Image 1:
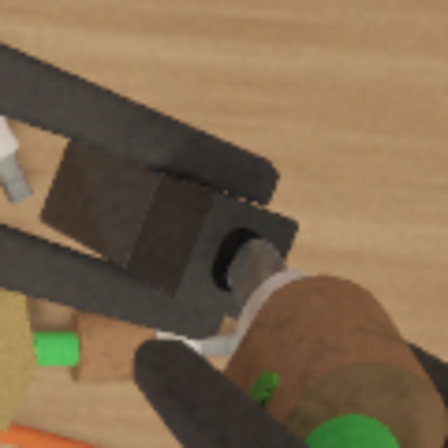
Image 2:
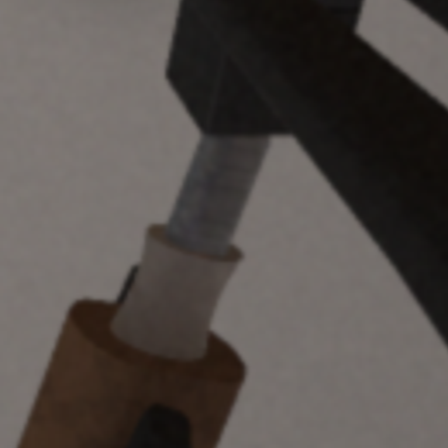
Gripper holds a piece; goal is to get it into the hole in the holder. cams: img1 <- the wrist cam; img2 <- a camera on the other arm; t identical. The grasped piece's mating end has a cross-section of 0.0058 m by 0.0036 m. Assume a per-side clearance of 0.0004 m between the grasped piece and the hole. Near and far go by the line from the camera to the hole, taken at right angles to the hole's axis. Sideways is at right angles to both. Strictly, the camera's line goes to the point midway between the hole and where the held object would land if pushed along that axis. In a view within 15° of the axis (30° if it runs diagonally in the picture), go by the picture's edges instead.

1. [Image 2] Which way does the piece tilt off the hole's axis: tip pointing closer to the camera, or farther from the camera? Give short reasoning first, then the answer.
Tip at (239, 128)
30 mm back along its center line: (131, 404)
If it were straight, that would be at (182, 369)
The difference has a component of 62.3 px closer to the camera
At about 7.45 px/mm, that's 62.3 / 7.45 = 8.4 mm
Its tail end leans asin(8.4 / 30) = 16° that way, so its tip points farther from the camera
=> farther
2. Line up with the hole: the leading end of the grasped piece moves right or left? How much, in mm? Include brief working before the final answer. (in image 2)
Tip at (239, 128), hole at (244, 103)
Gap along the axis ≈ 2.9 mm
Pushed straight in, it lands at (246, 102)
Its miss has a component of 1.5 px right
Scale that way ≈ 12.58 px/mm
Offset = 1.5 / 12.58 = 0.1 mm
=> 0.1 mm left
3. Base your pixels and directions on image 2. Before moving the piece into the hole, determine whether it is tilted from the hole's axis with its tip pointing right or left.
right
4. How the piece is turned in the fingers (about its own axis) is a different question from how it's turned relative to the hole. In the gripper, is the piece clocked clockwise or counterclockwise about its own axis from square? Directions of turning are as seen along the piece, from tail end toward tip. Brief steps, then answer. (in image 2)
Across its tip, its midline runs from (211, 122) to (268, 133)
Square in the fingers, that would run from (207, 117) to (272, 138)
So it's rolled about 20° clockwise
=> clockwise
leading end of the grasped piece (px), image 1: (251, 265)
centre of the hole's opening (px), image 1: (237, 260)
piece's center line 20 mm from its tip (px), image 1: (293, 352)
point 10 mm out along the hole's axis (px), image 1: (286, 282)
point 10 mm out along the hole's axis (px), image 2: (223, 189)
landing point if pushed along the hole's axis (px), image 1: (238, 259)
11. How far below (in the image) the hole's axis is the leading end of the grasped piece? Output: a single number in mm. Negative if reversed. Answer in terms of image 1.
-0.2
